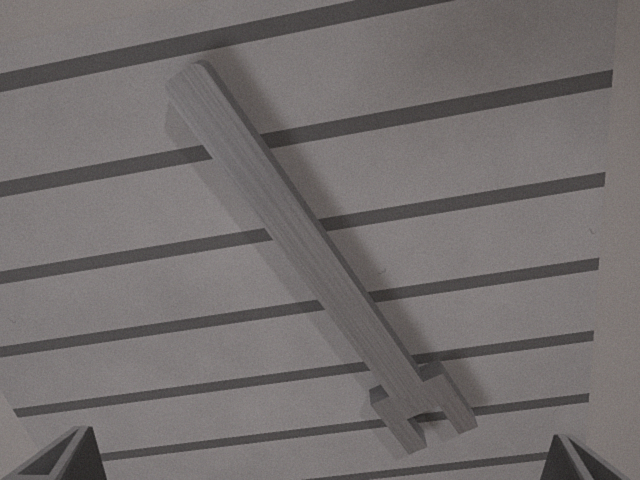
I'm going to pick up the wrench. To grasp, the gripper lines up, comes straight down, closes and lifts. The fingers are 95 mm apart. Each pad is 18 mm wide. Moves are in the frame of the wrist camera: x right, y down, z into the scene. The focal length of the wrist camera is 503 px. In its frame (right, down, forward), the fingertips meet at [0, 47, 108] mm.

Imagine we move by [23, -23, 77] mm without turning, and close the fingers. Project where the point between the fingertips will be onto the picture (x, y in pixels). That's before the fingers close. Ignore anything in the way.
[382, 304]

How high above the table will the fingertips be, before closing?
12 mm

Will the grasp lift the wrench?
No

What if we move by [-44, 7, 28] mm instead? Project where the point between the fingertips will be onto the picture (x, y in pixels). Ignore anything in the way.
[157, 438]

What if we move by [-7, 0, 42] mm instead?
[297, 397]

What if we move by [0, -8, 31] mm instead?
[321, 382]

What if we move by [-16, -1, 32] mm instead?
[264, 405]
